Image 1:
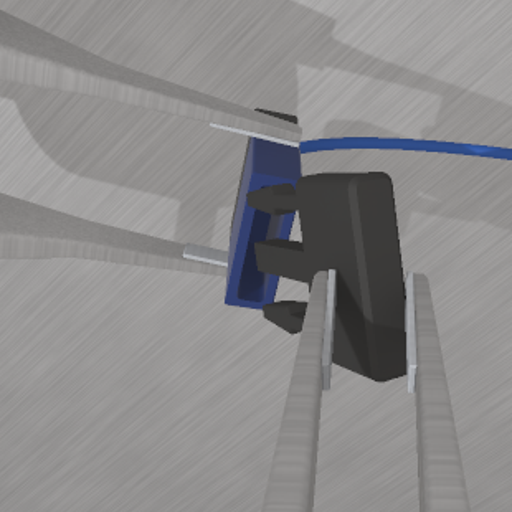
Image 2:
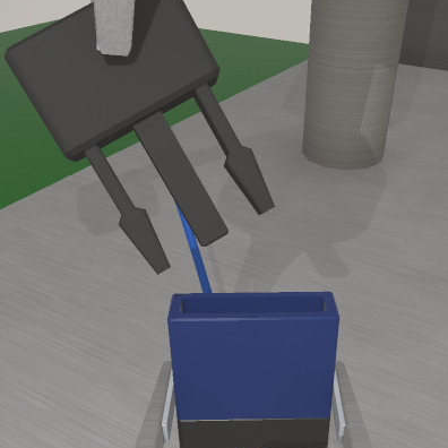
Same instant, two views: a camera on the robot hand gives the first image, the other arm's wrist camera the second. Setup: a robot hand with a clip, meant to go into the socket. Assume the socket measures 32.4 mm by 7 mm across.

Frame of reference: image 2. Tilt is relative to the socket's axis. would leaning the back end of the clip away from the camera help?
no
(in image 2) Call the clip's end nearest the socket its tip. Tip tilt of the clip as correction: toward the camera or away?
As correction, the tip should be tilted 20.9° away from the camera.
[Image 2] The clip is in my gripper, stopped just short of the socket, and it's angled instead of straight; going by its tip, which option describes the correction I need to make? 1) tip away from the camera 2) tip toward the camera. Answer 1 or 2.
1
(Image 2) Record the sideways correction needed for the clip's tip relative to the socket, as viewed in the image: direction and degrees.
Left, 28.7°
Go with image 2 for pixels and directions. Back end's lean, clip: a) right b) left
b
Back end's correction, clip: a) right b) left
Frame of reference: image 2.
a
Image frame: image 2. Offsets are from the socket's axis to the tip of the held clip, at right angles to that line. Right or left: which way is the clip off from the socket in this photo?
It's off to the left.
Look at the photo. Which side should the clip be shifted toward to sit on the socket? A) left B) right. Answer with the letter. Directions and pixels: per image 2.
B
